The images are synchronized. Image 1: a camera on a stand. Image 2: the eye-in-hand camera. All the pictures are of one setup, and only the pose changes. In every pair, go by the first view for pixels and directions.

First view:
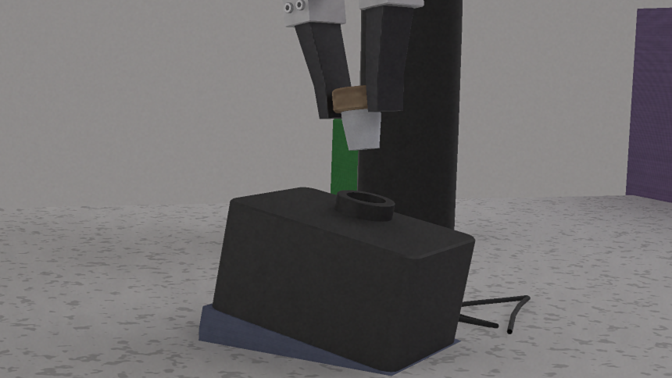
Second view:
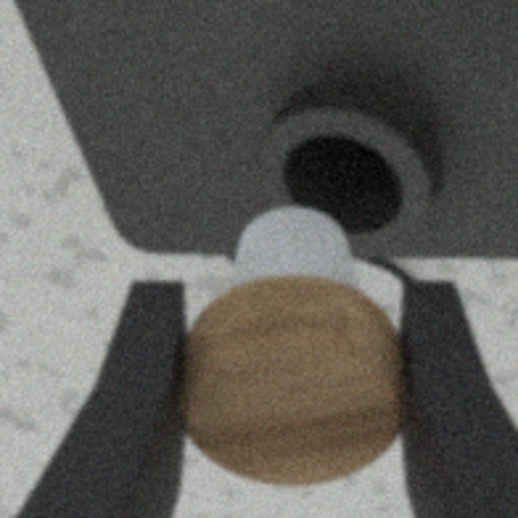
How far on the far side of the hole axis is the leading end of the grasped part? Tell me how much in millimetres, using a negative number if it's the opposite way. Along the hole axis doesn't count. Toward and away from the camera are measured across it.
-6
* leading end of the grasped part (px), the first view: (364, 149)
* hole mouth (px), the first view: (366, 197)
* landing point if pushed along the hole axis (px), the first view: (354, 197)

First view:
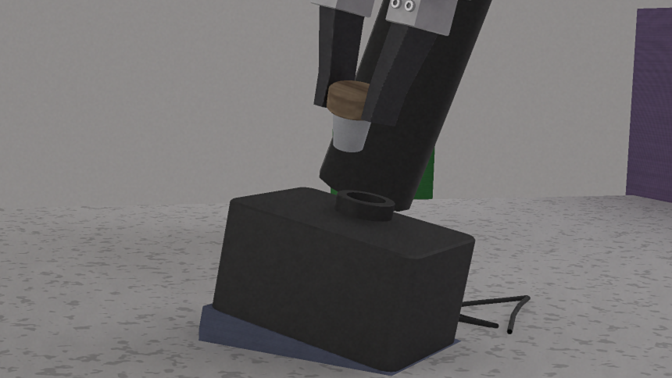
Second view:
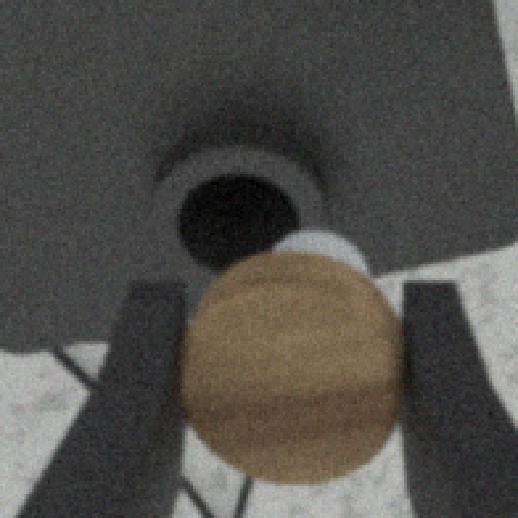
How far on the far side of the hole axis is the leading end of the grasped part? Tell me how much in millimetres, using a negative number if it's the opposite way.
3
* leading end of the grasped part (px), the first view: (348, 146)
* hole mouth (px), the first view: (366, 197)
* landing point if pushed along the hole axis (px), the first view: (339, 191)
